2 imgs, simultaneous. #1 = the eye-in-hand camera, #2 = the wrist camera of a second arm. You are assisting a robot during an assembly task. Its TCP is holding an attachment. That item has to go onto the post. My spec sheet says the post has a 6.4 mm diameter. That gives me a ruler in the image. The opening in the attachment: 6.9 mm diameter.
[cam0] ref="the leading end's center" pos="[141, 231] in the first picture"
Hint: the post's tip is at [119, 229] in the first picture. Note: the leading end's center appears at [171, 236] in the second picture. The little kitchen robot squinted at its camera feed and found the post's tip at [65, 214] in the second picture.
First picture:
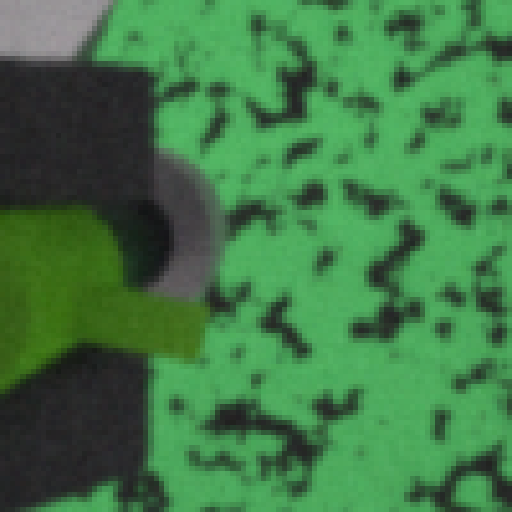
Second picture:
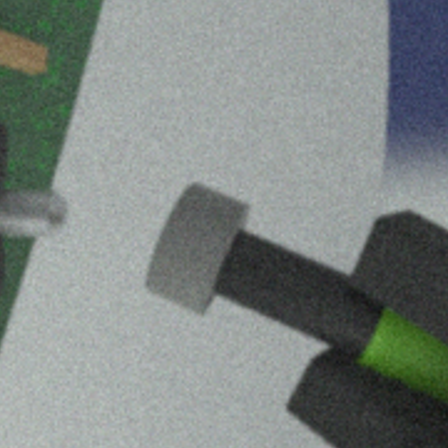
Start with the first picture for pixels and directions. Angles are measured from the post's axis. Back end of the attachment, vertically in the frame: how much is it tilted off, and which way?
15°, down
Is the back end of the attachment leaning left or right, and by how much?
Left, 14°
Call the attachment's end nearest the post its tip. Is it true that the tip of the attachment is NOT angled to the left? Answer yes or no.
yes
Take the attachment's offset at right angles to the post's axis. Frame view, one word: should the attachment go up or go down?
up
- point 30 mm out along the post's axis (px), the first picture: [125, 158]
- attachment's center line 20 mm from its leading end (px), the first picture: [83, 256]
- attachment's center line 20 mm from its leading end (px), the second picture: [308, 296]
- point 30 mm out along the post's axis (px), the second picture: [292, 225]
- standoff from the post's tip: 14.2 mm
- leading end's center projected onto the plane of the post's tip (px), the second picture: [68, 230]
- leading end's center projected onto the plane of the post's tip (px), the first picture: [136, 257]
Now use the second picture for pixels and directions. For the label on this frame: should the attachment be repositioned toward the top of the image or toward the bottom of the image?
Top
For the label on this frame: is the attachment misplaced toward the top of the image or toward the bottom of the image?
Bottom
